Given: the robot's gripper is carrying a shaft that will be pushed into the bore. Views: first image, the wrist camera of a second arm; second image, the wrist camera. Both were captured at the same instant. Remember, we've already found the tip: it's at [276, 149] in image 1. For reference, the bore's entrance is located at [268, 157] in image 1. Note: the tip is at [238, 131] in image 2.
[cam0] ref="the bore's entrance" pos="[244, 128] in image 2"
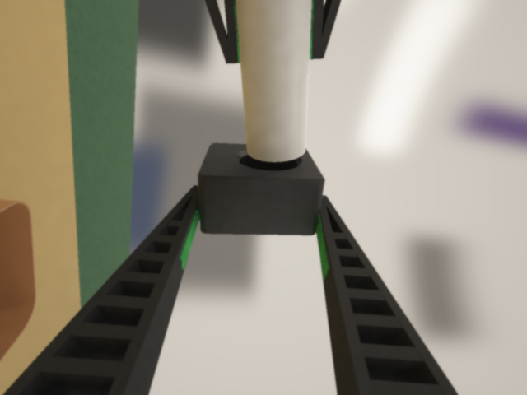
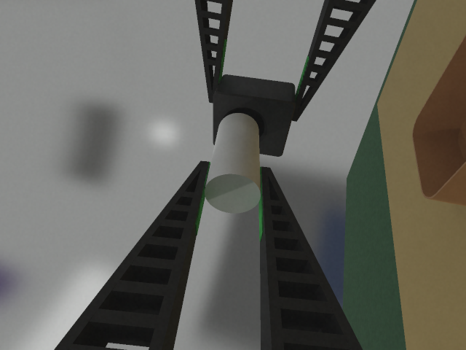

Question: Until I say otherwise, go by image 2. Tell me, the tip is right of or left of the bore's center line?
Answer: Left
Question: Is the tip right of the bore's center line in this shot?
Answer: No
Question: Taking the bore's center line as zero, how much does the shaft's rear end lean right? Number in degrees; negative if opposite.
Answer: 5
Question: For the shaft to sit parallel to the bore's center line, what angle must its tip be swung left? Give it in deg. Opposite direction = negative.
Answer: -5
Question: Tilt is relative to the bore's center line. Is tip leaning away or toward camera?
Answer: away
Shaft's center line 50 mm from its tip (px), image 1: [273, 17]
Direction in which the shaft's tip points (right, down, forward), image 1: [0.04, 0.86, 0.51]
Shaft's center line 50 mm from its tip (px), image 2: [233, 186]
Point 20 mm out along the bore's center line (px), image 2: [239, 147]
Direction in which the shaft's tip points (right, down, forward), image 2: [0.07, -0.63, 0.77]
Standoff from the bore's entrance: 4 mm
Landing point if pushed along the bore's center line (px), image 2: [239, 127]
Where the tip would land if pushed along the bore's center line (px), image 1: [275, 157]
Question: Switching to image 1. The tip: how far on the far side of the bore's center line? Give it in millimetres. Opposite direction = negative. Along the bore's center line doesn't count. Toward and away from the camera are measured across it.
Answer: 1
